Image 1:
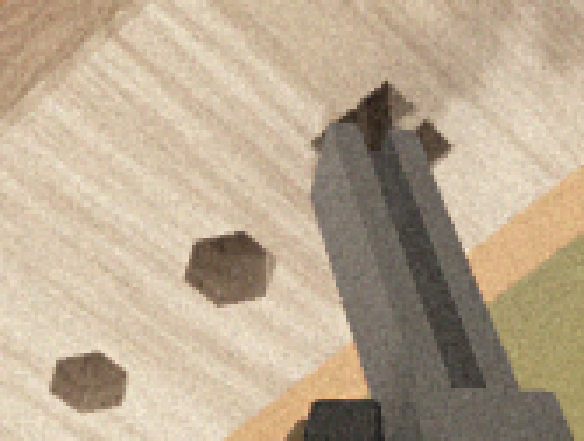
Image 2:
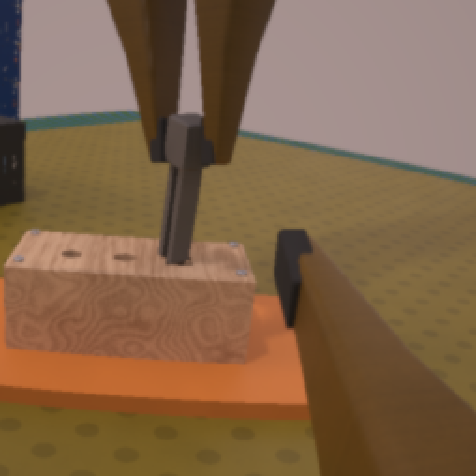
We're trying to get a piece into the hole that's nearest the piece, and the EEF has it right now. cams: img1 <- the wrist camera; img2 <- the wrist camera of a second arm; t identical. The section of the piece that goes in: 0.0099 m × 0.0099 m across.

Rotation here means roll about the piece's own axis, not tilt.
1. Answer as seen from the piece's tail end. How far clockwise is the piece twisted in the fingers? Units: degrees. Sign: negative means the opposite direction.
19
